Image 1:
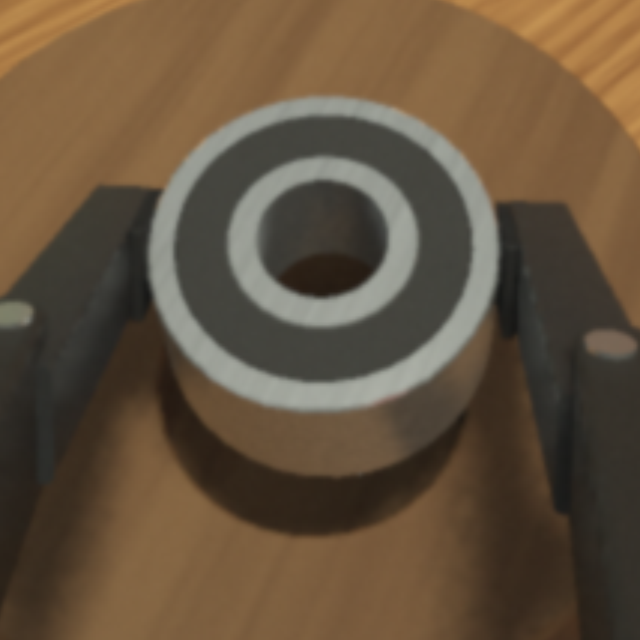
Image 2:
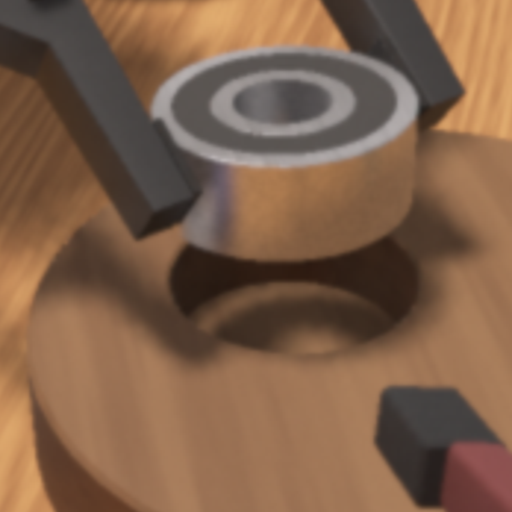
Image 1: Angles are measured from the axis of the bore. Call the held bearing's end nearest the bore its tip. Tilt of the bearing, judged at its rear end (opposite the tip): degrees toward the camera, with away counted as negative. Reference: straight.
3°
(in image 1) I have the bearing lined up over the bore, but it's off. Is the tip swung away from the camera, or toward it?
Away from the camera.
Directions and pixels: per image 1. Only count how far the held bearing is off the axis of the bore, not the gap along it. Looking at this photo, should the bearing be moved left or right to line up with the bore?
It should be moved left.
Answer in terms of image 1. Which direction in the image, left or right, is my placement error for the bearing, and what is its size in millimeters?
Right, 2.4 mm
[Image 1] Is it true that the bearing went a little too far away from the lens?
No
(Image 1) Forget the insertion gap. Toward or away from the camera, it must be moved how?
Away from the camera
